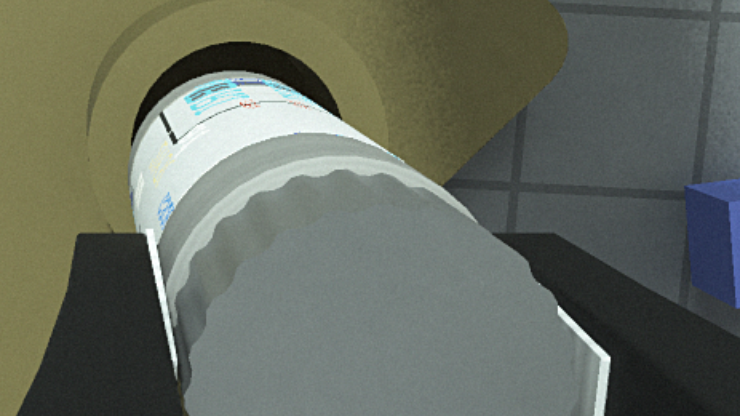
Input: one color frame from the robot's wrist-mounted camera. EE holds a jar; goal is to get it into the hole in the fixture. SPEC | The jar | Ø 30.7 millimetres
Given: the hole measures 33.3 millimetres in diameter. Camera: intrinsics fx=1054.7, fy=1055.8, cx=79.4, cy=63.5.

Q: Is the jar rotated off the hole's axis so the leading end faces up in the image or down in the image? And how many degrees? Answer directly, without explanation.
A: up, 0.7°
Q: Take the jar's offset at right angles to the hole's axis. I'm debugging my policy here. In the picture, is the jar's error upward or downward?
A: Downward
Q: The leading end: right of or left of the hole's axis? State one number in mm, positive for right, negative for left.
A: -2.2
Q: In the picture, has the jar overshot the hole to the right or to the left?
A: It has overshot to the left.
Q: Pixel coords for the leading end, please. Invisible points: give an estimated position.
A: [230, 172]
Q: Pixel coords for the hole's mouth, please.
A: [238, 148]
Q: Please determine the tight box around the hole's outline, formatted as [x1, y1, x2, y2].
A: [131, 42, 344, 252]
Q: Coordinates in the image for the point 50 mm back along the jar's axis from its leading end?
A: [300, 276]
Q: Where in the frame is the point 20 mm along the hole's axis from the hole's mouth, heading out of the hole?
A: [259, 174]
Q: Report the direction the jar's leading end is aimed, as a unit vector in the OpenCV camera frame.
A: [0.00, -0.11, 0.99]
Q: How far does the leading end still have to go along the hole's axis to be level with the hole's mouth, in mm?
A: Hard to tell from nearly end-on: roughly 0 to 18 mm. A side view would settle it.
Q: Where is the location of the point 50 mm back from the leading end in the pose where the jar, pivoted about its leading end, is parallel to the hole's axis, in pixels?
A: [299, 269]
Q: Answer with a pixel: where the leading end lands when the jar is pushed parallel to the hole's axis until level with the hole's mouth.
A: [223, 162]
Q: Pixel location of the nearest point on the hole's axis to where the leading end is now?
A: [245, 157]
